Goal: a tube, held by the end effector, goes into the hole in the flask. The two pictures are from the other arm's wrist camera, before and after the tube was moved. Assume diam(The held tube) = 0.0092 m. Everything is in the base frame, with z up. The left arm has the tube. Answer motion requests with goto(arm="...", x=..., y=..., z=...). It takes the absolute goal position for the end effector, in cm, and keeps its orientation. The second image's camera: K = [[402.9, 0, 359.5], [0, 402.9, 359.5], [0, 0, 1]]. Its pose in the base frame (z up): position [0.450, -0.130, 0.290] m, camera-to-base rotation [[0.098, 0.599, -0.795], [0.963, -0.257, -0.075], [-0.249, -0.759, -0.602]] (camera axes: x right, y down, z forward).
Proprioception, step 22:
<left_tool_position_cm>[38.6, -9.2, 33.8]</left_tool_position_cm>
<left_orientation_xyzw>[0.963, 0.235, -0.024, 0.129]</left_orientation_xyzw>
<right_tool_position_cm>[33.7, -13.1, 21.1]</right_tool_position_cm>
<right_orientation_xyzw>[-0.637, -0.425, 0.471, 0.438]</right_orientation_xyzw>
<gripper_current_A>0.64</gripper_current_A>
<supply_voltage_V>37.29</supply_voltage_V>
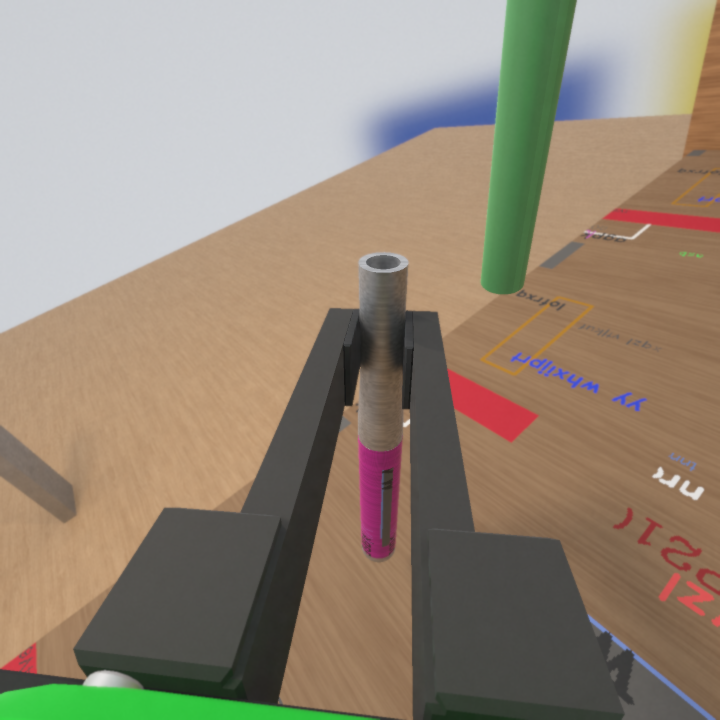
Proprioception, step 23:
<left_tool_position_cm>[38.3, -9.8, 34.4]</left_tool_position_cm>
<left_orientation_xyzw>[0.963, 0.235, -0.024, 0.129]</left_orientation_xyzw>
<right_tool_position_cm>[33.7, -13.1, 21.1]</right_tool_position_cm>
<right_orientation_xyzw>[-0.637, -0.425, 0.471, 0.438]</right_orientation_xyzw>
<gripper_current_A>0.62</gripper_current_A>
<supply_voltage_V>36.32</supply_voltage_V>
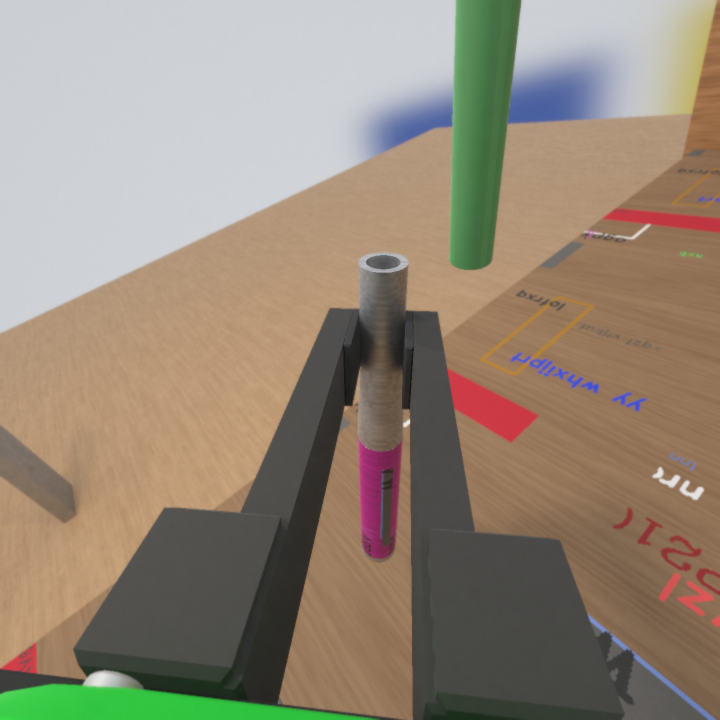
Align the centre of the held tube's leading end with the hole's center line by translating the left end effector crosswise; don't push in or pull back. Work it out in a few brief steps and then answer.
Now at [38.3, -9.8, 34.4]
Move by [-3.0, -1.4, 0.3]
x: 38.3 - 3.0 = 35.3
y: -9.8 - 1.4 = -11.2
z: 34.4 + 0.3 = 34.7
Answer: goto(arm="left", x=35.3, y=-11.2, z=34.7)
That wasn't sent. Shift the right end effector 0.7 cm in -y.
goto(arm="right", x=33.7, y=-13.8, z=21.1)
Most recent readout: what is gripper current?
0.62 A
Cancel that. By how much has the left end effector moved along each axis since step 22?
[-0.3, -0.6, 0.6]
